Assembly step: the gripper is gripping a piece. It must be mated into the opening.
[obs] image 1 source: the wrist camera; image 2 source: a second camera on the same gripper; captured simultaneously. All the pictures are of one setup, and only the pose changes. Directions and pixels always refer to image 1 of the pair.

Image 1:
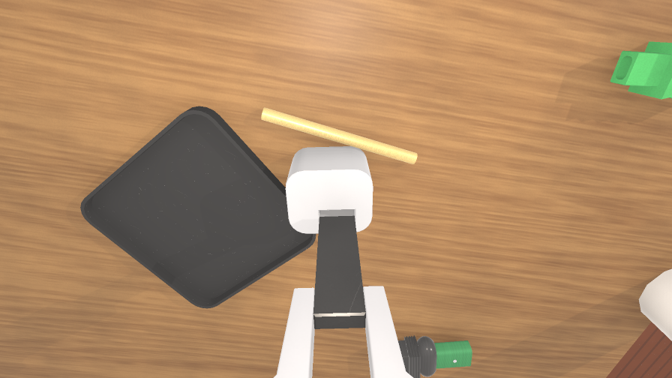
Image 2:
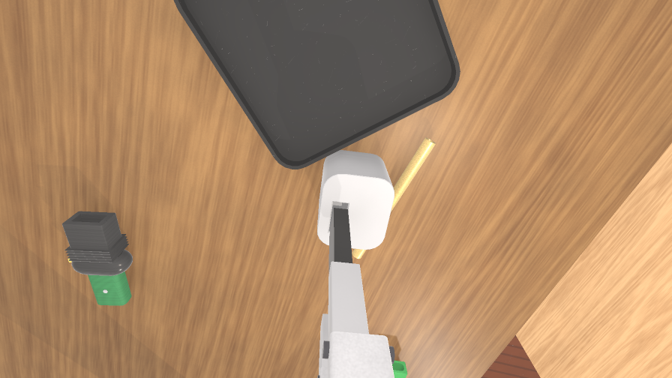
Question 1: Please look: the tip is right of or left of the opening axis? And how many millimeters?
0.0 mm
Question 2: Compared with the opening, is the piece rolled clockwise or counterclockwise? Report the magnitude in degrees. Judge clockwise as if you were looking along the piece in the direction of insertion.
0 deg
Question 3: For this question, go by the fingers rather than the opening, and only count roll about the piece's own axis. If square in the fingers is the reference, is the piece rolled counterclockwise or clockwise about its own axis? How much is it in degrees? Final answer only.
0 deg
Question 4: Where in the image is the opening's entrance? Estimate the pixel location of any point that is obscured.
(337, 217)

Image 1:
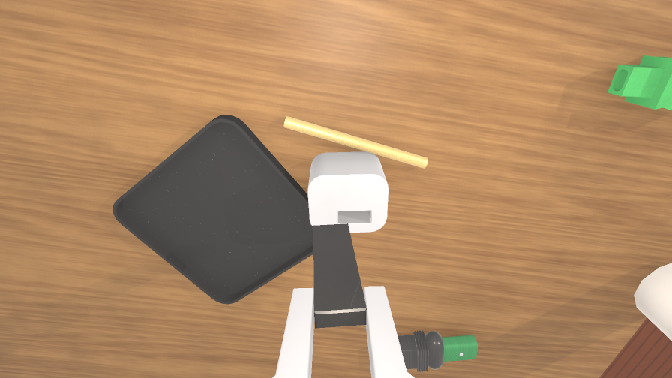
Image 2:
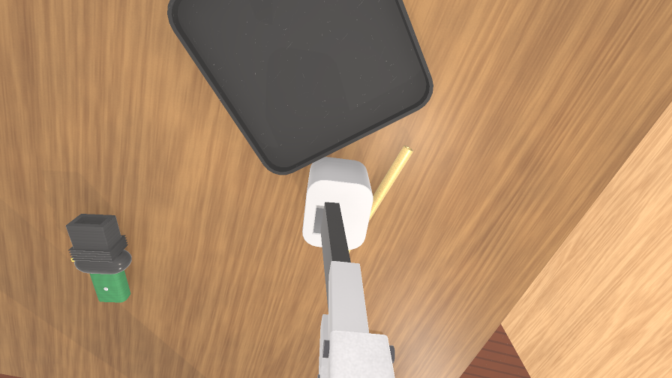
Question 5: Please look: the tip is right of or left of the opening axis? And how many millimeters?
16.0 mm left
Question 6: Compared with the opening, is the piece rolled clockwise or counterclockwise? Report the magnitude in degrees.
0 deg
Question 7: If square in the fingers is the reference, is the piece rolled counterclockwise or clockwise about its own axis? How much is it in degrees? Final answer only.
0 deg
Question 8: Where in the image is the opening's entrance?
(354, 217)

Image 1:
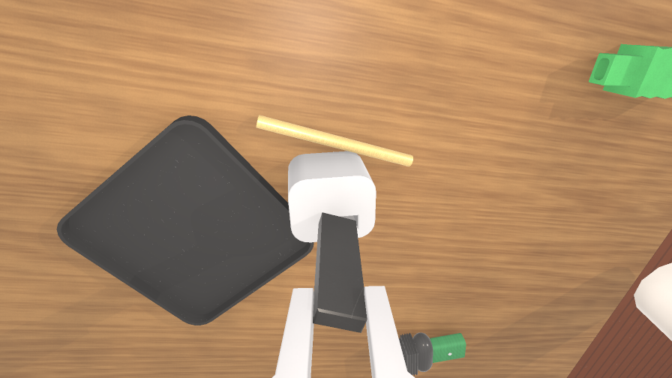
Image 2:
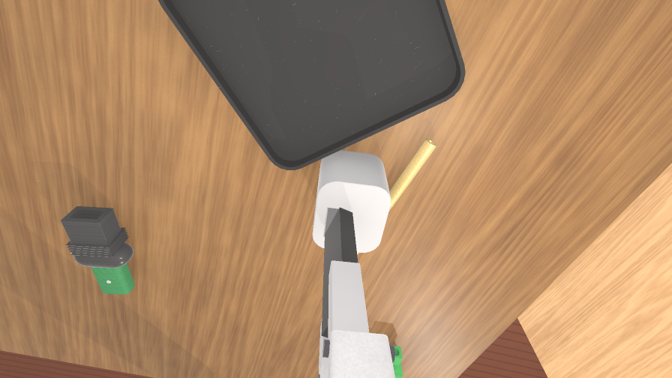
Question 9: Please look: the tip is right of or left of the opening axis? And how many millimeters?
1.6 mm left
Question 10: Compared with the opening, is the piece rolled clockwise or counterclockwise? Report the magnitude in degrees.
18 deg clockwise
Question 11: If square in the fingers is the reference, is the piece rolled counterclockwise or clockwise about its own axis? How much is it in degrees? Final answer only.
18 deg clockwise
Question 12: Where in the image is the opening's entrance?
(340, 223)
